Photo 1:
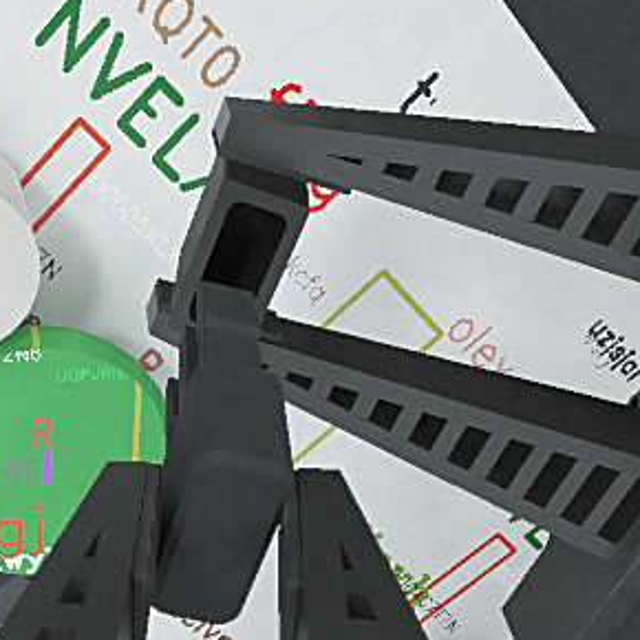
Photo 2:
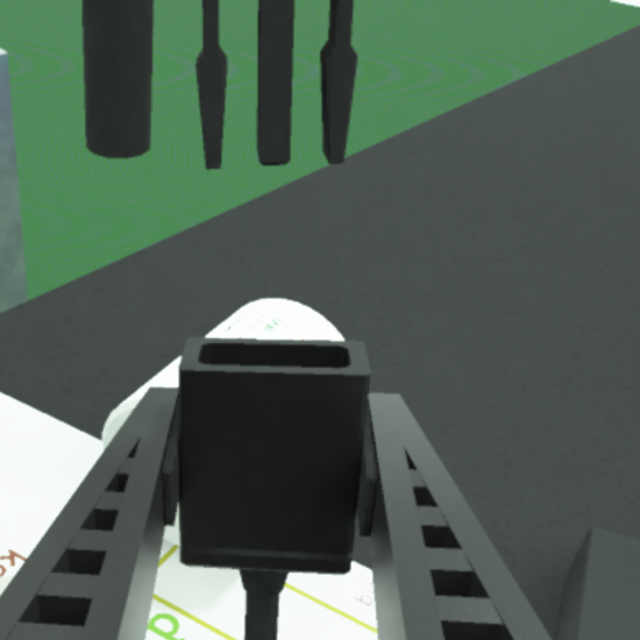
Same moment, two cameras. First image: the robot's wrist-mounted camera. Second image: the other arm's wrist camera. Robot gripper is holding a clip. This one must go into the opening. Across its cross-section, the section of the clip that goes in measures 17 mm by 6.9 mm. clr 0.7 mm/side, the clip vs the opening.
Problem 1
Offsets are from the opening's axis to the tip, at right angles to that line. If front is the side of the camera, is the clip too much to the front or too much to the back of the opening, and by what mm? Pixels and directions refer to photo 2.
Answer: Too much to the back, 2.5 mm.

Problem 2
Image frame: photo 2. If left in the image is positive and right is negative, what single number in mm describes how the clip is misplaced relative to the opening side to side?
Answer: +1.1 mm

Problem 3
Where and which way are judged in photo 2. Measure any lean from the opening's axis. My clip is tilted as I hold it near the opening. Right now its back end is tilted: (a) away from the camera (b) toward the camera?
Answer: b

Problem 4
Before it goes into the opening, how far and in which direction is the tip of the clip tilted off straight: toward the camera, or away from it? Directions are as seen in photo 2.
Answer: 5° away from the camera

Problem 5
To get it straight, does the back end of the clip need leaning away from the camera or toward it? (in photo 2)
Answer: Away from the camera
